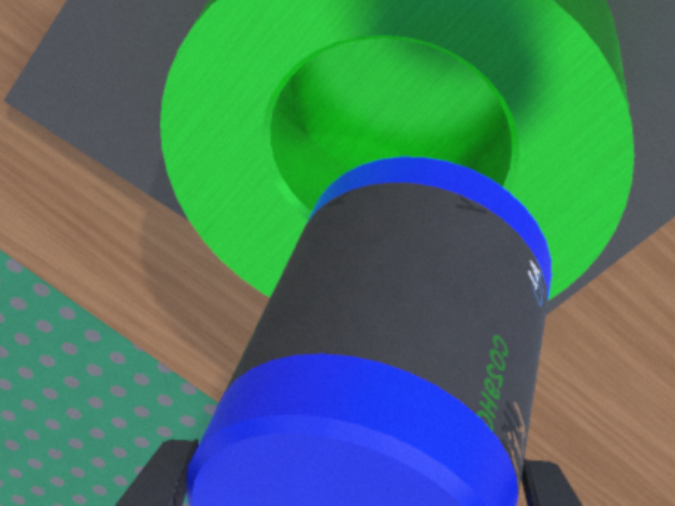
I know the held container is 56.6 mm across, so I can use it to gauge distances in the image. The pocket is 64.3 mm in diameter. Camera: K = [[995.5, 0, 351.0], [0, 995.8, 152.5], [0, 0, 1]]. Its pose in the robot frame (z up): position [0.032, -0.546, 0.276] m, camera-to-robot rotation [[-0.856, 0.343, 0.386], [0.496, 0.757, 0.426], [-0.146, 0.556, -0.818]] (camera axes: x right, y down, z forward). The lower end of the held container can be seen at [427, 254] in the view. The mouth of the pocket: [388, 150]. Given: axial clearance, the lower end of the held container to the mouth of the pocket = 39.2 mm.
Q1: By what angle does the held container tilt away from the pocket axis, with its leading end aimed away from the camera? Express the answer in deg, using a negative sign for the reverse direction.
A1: -1

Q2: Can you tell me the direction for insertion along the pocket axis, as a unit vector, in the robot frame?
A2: [0.00, 0.00, -1.00]

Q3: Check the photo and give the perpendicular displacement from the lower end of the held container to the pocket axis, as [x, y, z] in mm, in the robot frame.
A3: [11.3, -7.8, 0.0]

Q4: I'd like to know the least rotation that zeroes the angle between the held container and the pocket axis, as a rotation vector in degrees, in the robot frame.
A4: [-3, -6, 0]

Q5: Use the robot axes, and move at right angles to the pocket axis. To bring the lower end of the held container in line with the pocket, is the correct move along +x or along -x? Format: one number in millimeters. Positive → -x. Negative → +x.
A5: -11.3

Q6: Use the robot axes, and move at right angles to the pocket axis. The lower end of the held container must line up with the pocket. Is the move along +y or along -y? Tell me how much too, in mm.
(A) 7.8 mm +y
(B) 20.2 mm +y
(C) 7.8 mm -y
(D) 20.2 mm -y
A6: C

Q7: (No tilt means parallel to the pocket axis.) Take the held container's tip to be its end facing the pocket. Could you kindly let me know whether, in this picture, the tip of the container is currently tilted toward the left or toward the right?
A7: The tip is tilted toward the right.

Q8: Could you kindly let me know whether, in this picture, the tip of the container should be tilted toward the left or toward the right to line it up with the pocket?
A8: The tip should be tilted toward the left.
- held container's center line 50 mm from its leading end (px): [375, 420]
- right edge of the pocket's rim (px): [509, 171]
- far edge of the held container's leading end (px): [412, 334]
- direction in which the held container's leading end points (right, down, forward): [0.26, -0.55, 0.79]
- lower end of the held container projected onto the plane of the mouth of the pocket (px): [440, 158]
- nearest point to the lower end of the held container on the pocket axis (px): [368, 245]
